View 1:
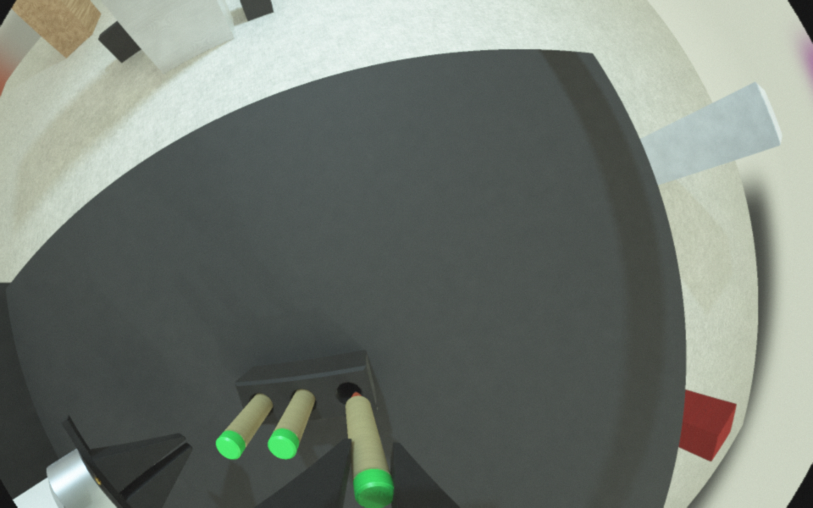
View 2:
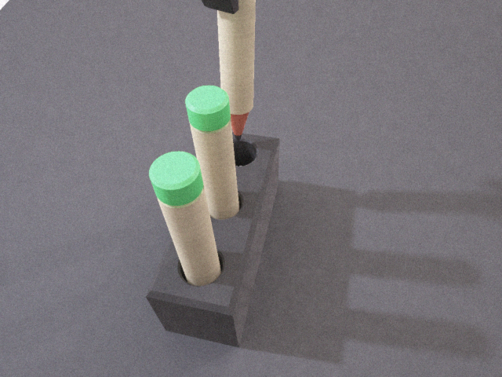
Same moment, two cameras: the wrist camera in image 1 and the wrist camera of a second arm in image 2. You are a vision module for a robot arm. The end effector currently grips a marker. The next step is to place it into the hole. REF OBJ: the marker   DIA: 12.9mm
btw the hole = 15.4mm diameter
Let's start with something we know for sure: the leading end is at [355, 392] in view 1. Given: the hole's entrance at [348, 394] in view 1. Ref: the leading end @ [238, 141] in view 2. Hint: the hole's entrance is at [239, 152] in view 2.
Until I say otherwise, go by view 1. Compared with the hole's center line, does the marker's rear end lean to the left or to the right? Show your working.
Leading end at [355, 392]
50 mm back along its center line: [363, 438]
If it were straight, that would be at [353, 438]
The difference has a component of 10.6 px to the right
At about 2.44 px/mm, that's 10.6 / 2.44 = 4.3 mm
Its rear end leans asin(4.3 / 50) = 5° that way, so its leading end points to the left
Answer: Right

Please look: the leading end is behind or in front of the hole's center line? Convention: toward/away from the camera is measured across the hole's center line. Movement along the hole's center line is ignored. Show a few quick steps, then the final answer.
View 1: leading end at [355, 392], hole at [348, 394]
View 2: leading end at [238, 141], hole at [239, 152]
Let g be the gap along the axis, d the offset away from view 1's camera, and s the offset to the right in view 1
s ≈ 3.8 mm
In view 1 it looks -2.0 mm out along the axis: 0.41 g + 0.91 d - 0.02 s = -2.0
In view 2 it looks 4.9 mm out along the axis: 0.69 g - 0.42 d + 0.59 s = 4.9
Solving: g = 2.0 mm, d = -3.0 mm
Answer: In front

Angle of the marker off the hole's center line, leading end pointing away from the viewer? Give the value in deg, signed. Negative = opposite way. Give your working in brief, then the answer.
Leading end at [355, 392]
50 mm back along its center line: [363, 438]
If it were straight, that would be at [353, 438]
The difference has a component of 0.1 px toward the viewer
At about 1.91 px/mm, that's 0.1 / 1.91 = 0.1 mm
Its rear end leans asin(0.1 / 50) = 0° that way
Answer: 0
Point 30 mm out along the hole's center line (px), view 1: [346, 418]
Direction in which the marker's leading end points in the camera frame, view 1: [-0.21, 0.06, 0.98]
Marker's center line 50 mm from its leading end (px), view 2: [236, 32]
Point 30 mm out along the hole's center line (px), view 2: [235, 97]
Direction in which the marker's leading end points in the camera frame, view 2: [-0.01, 0.68, 0.74]
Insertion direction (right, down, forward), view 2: [0.03, 0.62, 0.78]
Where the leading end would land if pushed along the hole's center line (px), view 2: [238, 144]
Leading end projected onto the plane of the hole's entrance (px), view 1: [355, 390]

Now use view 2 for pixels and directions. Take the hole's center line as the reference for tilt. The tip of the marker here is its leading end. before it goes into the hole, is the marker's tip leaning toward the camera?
yes
